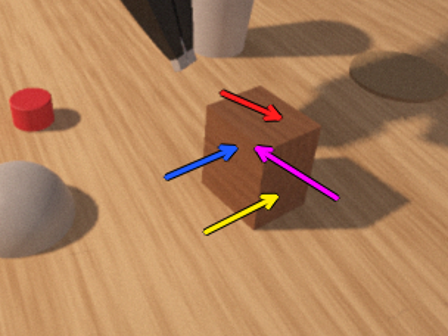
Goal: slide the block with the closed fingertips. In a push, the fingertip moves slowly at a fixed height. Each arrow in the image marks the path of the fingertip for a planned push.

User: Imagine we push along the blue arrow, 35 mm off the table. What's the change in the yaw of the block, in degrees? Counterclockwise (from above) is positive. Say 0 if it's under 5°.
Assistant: -32
